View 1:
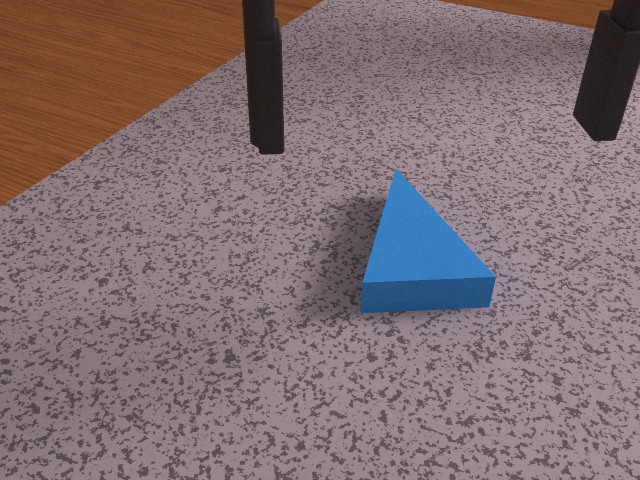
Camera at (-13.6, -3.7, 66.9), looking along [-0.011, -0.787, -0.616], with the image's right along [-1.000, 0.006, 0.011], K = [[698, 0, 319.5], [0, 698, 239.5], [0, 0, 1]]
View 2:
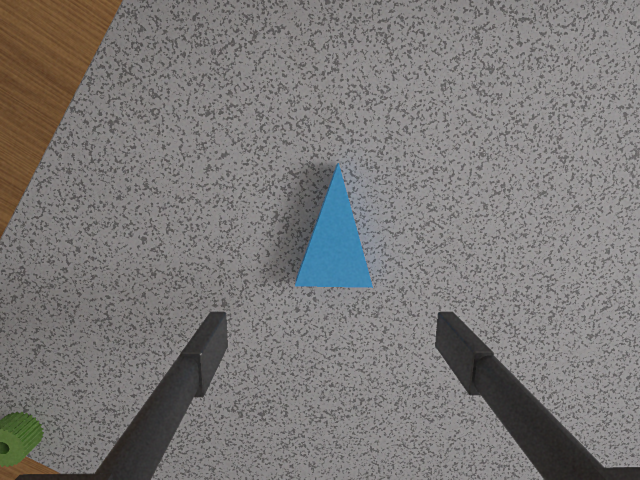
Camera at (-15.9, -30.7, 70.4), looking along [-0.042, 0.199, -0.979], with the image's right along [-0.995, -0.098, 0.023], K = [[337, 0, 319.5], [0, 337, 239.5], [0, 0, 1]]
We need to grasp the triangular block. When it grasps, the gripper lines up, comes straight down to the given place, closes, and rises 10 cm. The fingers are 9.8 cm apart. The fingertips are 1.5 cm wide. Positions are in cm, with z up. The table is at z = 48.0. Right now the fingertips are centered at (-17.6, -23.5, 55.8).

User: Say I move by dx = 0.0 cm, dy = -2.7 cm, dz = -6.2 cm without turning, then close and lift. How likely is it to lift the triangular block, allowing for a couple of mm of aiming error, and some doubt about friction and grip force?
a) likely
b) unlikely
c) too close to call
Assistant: c

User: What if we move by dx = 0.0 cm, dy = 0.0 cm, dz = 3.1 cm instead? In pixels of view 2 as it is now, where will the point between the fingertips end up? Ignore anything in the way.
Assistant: (337, 366)

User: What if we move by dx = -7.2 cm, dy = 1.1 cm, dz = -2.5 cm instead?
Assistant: (455, 337)

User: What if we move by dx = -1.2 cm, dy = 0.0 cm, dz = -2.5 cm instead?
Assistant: (351, 310)
